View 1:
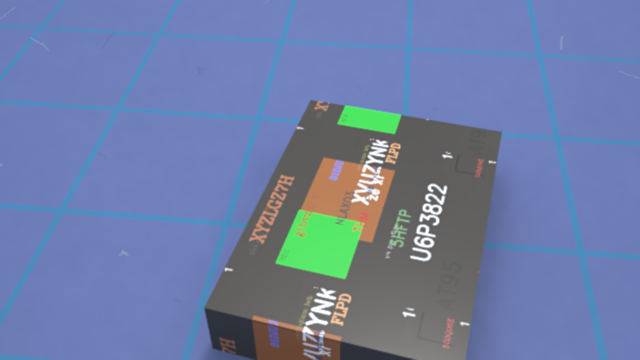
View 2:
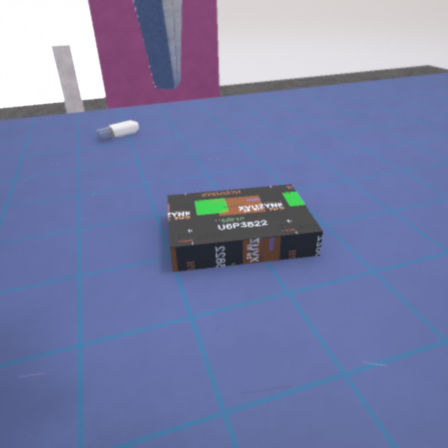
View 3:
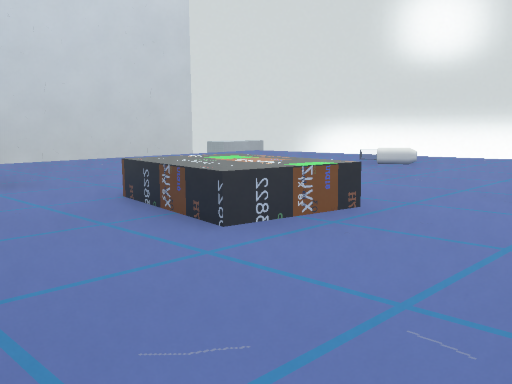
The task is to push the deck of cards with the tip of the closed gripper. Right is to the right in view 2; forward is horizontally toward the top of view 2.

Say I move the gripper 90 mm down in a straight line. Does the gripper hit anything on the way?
No
